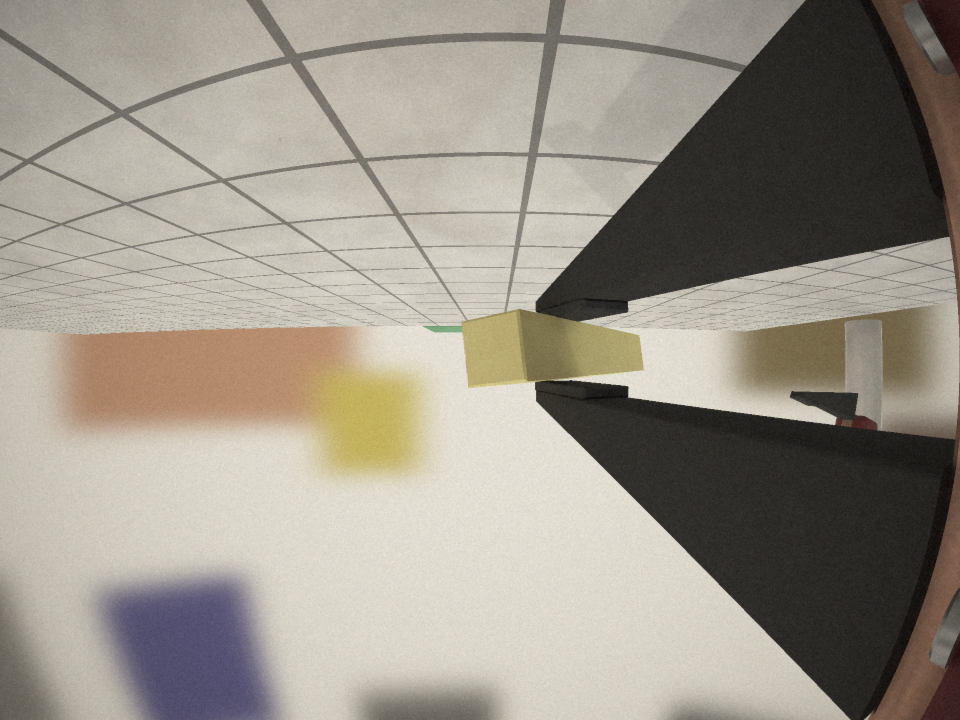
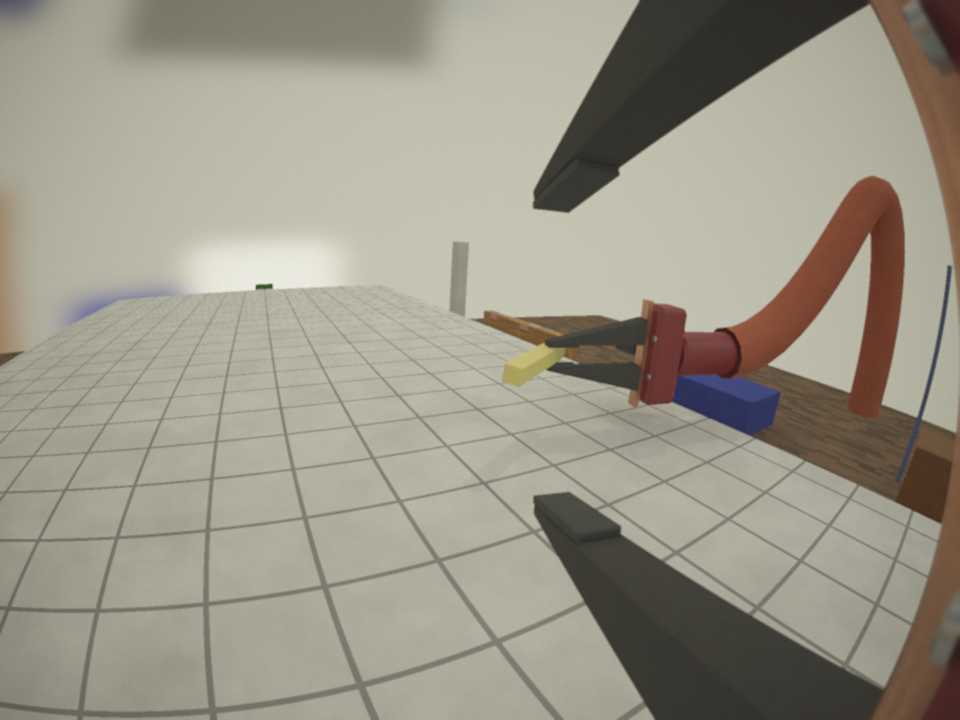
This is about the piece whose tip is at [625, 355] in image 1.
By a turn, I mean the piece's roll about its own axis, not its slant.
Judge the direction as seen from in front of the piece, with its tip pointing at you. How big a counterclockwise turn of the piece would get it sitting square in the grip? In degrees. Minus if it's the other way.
7.5
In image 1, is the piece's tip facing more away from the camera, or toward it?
Away
